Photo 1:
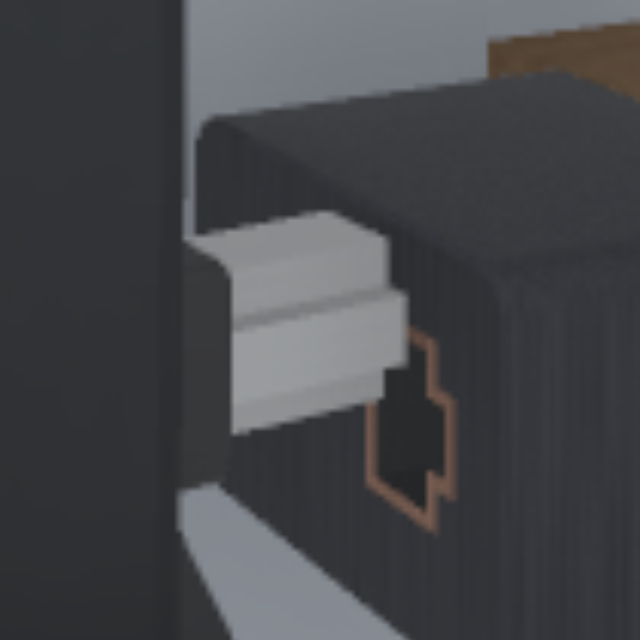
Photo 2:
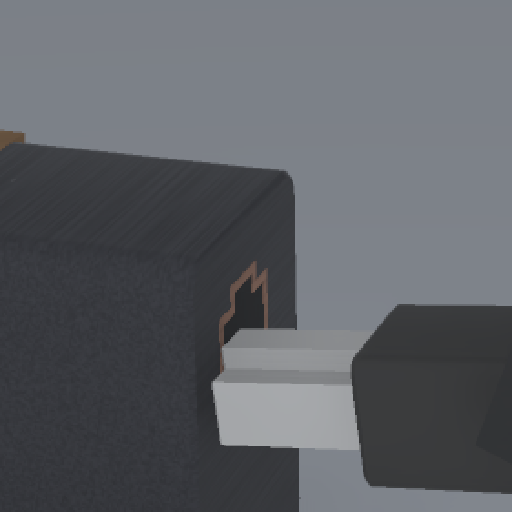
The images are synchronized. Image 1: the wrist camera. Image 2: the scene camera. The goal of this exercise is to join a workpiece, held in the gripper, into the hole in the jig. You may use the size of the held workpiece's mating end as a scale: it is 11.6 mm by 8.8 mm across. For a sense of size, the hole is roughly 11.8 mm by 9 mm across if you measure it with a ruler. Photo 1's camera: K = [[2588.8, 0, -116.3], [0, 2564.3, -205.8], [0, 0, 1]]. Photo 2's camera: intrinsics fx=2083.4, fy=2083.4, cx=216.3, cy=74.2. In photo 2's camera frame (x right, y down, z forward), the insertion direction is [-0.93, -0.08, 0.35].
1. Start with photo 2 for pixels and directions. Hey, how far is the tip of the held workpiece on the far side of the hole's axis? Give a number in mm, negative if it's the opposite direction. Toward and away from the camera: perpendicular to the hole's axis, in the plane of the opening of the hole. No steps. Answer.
-6
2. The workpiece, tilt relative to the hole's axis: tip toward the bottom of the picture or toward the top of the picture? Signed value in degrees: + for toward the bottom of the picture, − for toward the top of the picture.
+6
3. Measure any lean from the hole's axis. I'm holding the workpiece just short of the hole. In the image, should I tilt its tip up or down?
Up
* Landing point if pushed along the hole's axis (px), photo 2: (218, 386)
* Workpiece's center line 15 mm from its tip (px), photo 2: (379, 393)
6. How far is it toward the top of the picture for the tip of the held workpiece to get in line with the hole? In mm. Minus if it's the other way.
+6
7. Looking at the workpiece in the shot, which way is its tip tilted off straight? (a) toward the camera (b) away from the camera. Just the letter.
b
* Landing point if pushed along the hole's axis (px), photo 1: (381, 299)
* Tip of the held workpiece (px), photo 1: (357, 303)
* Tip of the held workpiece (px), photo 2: (236, 389)
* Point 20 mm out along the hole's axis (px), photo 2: (433, 358)
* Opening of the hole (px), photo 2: (244, 333)
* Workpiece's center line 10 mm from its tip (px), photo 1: (239, 328)
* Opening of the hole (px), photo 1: (400, 414)
